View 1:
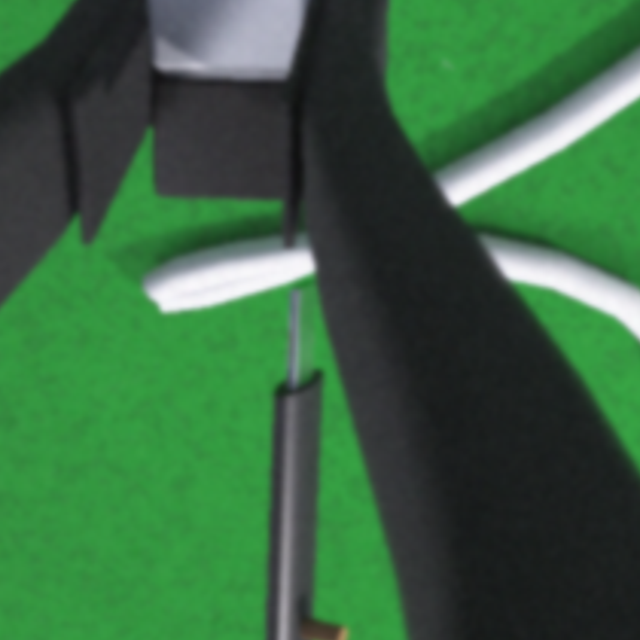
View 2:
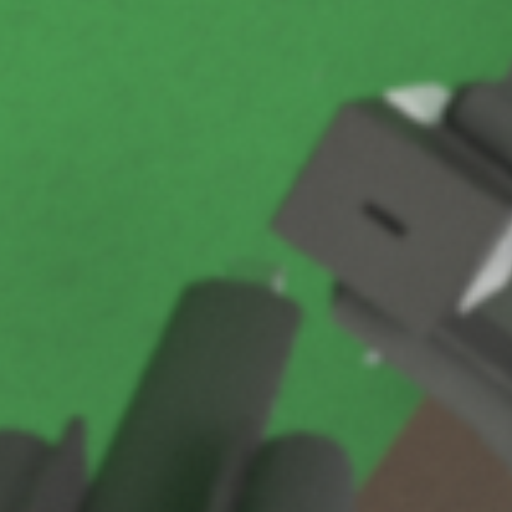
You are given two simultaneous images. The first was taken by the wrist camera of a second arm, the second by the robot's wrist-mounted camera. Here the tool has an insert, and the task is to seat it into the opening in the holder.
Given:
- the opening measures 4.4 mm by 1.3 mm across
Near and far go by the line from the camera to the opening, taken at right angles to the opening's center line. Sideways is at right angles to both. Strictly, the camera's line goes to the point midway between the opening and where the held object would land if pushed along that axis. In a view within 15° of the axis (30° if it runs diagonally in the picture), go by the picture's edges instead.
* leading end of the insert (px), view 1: (303, 284)
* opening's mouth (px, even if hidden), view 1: (245, 162)
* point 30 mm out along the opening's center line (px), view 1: (247, 447)
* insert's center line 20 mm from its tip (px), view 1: (295, 491)
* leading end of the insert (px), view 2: (257, 265)
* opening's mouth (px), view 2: (384, 219)
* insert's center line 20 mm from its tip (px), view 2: (224, 349)
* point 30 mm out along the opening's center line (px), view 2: (262, 270)
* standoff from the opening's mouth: 14.5 mm
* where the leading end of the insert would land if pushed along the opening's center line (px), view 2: (316, 241)
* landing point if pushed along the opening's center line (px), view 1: (303, 147)
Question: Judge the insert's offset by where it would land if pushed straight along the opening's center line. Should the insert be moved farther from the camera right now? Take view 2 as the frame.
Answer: No
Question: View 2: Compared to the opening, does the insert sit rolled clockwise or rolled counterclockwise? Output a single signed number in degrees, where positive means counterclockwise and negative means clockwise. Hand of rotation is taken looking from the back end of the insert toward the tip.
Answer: 21
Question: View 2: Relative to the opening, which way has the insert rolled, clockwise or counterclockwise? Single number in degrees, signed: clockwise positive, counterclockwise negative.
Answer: -21
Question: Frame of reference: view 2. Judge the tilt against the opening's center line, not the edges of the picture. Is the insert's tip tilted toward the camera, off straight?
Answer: No.
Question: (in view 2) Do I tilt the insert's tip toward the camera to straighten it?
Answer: Yes.
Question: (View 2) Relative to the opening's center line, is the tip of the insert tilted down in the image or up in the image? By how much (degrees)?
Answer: 12° up
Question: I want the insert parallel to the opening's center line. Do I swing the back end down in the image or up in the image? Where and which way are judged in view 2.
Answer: up
